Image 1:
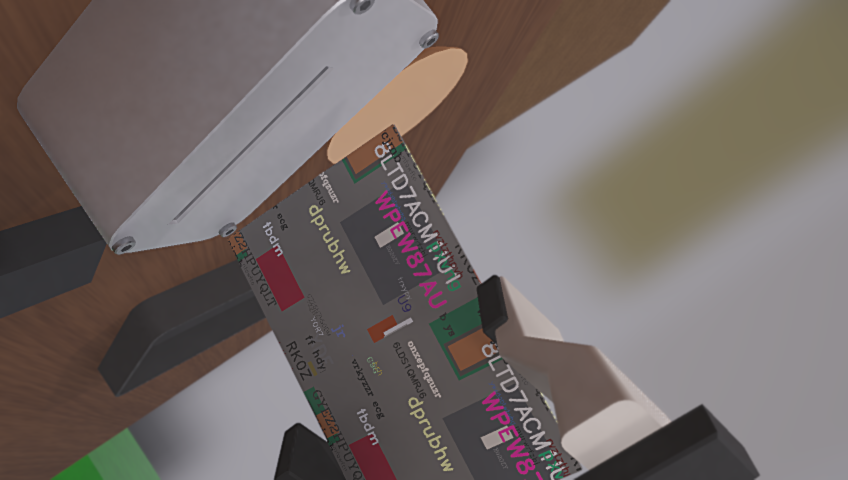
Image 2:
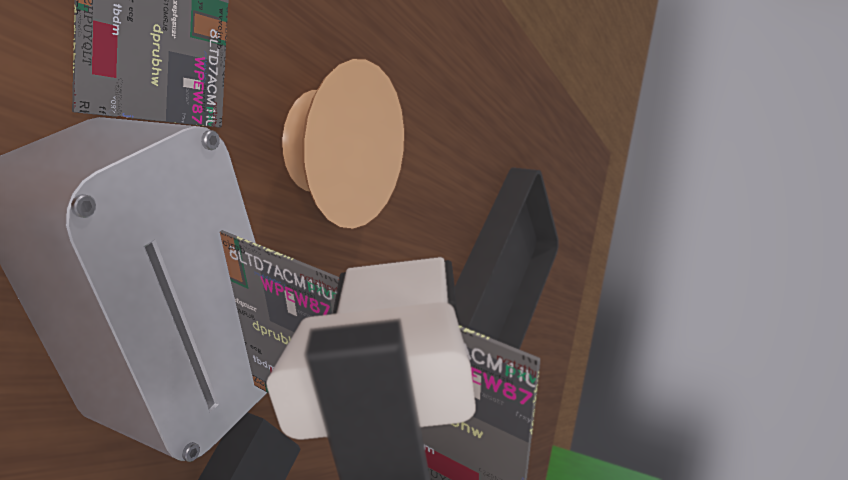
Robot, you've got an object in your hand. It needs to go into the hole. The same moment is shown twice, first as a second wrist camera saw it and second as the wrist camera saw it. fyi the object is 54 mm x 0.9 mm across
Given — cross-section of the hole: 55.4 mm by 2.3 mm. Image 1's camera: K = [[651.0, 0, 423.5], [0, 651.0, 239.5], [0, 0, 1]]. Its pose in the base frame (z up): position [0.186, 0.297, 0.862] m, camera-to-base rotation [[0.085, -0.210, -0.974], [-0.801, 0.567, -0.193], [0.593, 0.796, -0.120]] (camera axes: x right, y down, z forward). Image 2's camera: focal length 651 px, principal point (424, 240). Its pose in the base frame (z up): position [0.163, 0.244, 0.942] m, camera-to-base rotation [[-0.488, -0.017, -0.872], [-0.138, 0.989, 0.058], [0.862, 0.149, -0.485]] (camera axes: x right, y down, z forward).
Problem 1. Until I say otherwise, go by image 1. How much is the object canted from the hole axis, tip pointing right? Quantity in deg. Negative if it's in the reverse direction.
+8

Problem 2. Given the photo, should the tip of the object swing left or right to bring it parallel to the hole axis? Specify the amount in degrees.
left, 8°

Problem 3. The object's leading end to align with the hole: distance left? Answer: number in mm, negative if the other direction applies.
+6.6

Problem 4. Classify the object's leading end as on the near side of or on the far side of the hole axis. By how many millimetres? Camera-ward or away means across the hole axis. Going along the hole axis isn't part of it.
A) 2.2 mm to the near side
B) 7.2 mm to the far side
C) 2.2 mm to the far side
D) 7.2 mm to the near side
B

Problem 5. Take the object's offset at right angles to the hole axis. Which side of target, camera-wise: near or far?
Far.
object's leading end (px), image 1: (305, 184)
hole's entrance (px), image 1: (246, 150)
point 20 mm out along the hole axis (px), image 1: (295, 218)
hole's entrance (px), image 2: (184, 332)
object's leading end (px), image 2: (239, 314)
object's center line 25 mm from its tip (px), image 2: (309, 347)
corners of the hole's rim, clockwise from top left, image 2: (146, 247), (153, 243), (216, 403), (210, 409)
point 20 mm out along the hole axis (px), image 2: (237, 349)
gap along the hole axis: 12.6 mm
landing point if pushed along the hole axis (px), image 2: (206, 304)
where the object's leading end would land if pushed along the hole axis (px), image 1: (276, 144)
